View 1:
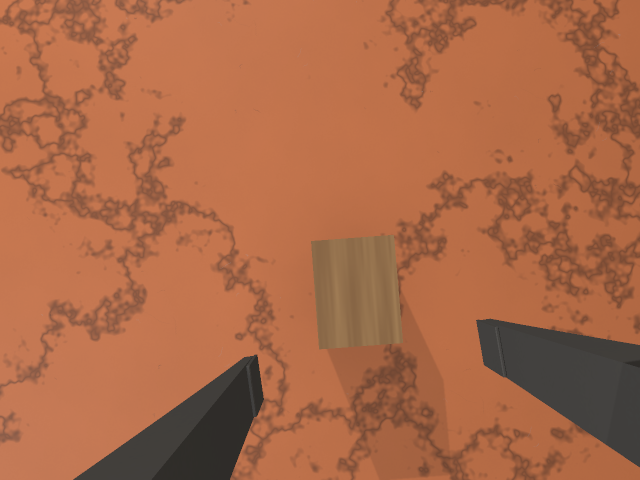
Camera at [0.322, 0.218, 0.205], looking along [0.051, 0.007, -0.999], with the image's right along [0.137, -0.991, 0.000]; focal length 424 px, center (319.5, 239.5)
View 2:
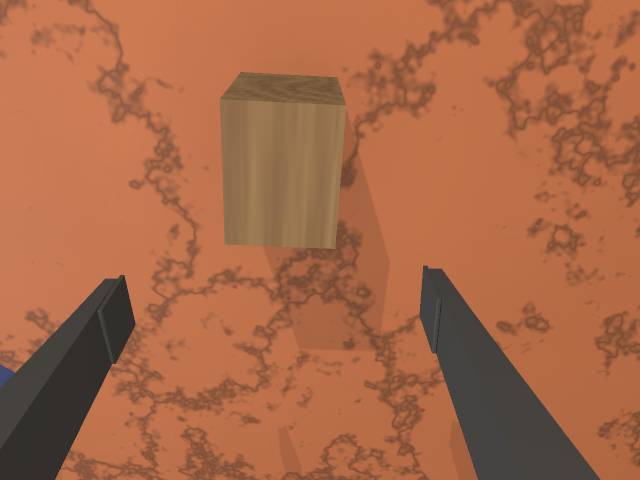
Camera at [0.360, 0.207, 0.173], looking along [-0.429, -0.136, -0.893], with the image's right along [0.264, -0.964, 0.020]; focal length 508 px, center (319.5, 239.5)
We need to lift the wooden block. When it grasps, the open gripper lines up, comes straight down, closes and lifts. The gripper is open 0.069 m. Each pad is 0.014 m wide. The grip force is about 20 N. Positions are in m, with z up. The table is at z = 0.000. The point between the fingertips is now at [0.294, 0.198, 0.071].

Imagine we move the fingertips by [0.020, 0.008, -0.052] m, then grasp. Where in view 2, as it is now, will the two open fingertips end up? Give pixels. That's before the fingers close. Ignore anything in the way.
[165, 149] and [387, 142]

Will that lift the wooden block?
Yes.

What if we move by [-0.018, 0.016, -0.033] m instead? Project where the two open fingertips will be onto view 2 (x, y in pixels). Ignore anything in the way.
[106, 275] and [331, 268]

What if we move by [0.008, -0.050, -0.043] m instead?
[335, 237] and [550, 231]

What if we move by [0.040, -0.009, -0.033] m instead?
[221, 115] and [481, 108]

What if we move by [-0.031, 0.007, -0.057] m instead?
[151, 277] and [342, 271]

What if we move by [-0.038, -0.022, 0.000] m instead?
[196, 429] and [446, 421]

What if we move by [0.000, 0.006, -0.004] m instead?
[108, 286] and [393, 277]
